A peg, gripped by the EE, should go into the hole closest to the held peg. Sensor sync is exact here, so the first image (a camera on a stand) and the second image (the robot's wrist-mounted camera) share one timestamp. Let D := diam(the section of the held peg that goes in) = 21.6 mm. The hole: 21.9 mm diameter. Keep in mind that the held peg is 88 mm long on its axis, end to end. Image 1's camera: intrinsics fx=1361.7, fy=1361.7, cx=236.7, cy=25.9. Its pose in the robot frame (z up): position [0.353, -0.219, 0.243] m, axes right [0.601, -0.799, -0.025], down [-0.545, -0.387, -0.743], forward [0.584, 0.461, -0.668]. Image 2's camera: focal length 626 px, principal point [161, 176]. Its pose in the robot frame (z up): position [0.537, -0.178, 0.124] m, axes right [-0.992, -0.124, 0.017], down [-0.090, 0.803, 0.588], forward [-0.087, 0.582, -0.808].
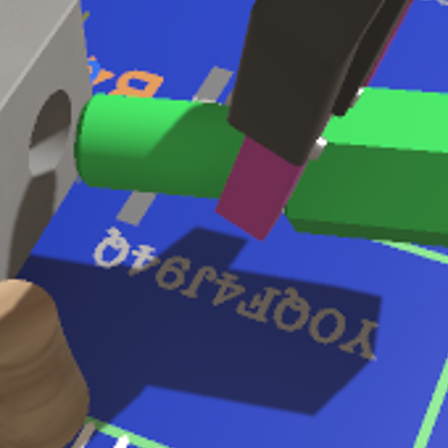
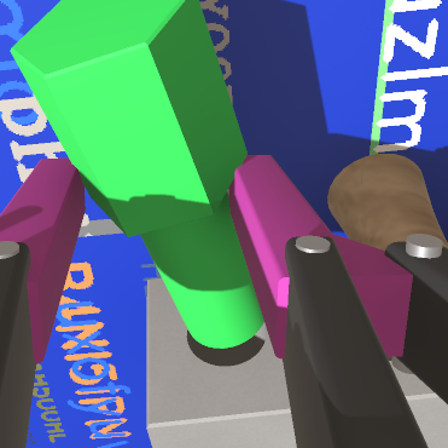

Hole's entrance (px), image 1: [50, 134]
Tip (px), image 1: [86, 139]
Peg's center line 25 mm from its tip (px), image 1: [191, 148]
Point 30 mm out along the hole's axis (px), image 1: [167, 166]
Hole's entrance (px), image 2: [226, 332]
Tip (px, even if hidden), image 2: [228, 316]
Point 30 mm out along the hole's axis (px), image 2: [214, 253]
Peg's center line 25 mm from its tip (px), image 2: [200, 253]
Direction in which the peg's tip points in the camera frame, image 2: [0.32, 0.73, 0.60]
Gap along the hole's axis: 10 mm
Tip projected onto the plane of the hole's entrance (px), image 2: [231, 341]
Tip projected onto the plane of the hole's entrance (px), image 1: [46, 128]
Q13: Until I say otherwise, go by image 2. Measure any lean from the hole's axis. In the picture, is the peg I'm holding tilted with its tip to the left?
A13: No
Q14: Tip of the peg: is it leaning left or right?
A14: Right.
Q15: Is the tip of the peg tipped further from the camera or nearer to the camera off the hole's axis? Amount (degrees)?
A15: 3° further
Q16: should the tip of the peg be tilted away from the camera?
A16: no
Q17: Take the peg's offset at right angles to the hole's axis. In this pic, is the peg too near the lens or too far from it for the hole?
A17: Too near
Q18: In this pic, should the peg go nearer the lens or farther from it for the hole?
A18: Farther
